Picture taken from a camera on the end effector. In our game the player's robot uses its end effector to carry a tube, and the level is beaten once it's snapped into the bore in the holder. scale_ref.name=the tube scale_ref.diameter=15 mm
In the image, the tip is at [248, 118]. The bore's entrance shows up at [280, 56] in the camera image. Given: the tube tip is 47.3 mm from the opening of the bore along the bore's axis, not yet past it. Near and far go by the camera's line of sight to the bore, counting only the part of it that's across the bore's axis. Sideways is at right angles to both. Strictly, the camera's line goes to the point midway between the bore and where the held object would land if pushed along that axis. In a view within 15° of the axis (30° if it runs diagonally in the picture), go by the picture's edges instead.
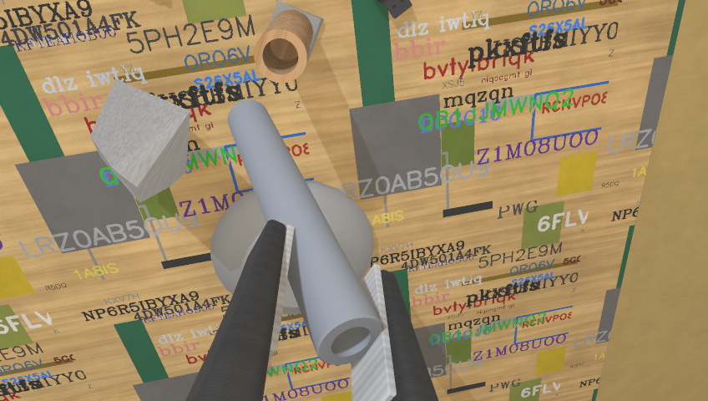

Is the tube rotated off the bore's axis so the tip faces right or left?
left
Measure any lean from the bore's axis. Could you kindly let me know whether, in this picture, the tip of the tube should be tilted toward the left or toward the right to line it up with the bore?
The tip should be tilted toward the right.
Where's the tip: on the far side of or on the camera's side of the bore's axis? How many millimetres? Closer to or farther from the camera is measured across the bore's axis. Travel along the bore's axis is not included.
far side, 14.4 mm
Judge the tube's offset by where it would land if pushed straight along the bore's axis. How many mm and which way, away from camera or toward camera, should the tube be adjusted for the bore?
14.4 mm toward the camera.
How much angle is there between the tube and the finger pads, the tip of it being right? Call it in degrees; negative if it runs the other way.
-21
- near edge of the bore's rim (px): [288, 40]
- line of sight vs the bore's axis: 14 degrees
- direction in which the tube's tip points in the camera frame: [-0.36, -0.56, 0.75]
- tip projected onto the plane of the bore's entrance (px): [264, 84]
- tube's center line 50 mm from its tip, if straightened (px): [220, 177]
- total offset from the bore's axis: 14.5 mm
